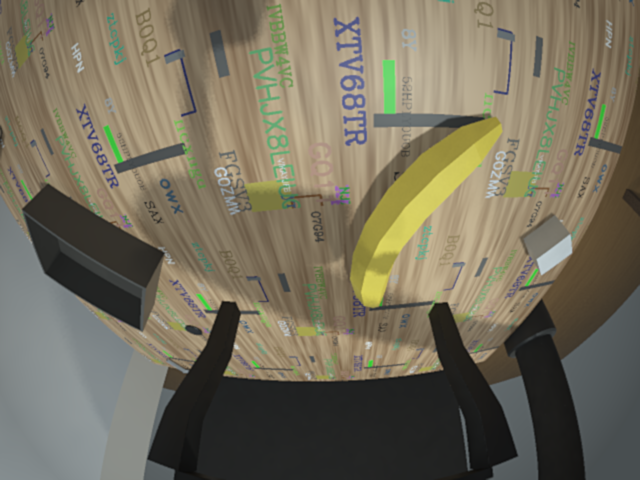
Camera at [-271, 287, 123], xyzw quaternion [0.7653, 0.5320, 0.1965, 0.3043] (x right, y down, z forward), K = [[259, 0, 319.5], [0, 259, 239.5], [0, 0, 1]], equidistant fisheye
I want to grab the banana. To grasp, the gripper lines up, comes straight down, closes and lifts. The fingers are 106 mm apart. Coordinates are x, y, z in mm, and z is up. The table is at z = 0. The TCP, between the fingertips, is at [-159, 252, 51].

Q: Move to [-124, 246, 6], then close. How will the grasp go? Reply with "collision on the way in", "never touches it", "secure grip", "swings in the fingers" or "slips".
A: secure grip

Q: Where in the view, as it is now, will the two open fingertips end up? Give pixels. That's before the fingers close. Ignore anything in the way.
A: [271, 283] and [410, 283]

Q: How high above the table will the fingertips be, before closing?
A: 6 mm

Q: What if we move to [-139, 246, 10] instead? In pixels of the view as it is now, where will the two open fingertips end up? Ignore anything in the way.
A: [260, 275] and [410, 276]

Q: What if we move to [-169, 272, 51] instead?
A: [261, 292] and [466, 290]

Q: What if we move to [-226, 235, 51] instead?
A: [135, 229] and [381, 230]

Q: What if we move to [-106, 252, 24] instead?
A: [286, 314] and [424, 313]

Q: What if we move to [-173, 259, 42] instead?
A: [239, 278] and [439, 279]

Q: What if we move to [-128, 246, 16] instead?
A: [267, 290] and [413, 291]

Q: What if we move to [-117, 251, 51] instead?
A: [274, 341] and [430, 339]
